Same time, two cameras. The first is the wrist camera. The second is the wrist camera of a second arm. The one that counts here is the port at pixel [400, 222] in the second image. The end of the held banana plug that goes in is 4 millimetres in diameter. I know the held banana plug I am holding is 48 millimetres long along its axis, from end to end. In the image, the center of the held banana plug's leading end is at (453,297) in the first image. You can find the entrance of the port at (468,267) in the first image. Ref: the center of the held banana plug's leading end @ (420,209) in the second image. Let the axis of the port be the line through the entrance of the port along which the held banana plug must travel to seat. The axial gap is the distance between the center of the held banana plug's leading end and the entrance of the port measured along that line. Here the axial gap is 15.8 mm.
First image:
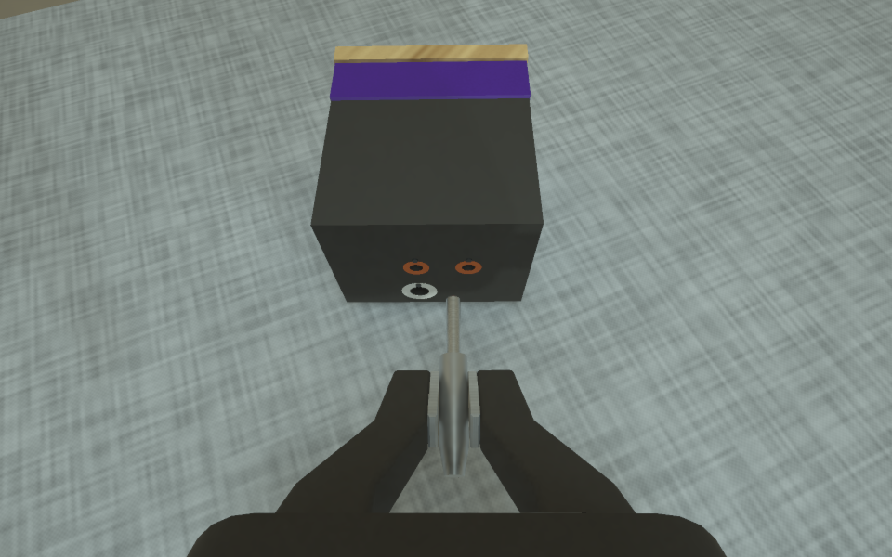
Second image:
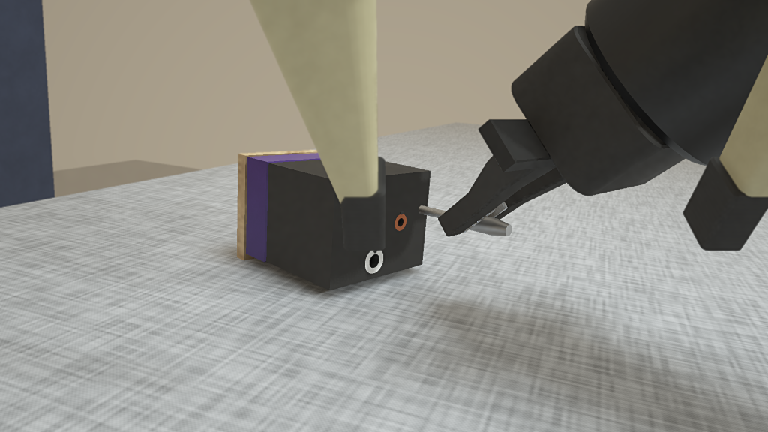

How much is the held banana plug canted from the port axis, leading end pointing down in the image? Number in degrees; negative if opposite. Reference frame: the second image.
1
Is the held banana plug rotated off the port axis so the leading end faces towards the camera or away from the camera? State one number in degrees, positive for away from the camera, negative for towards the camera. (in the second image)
0
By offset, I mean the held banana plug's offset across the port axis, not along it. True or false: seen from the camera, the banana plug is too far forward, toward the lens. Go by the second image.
True
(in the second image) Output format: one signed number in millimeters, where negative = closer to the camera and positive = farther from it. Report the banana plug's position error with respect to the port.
-7.9
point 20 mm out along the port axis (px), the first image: (469,325)
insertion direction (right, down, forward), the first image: [0.00, -0.88, 0.47]
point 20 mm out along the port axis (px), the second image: (431,231)
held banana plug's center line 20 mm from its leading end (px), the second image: (454,217)
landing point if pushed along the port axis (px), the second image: (395,202)
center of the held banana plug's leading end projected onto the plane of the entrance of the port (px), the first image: (452,250)
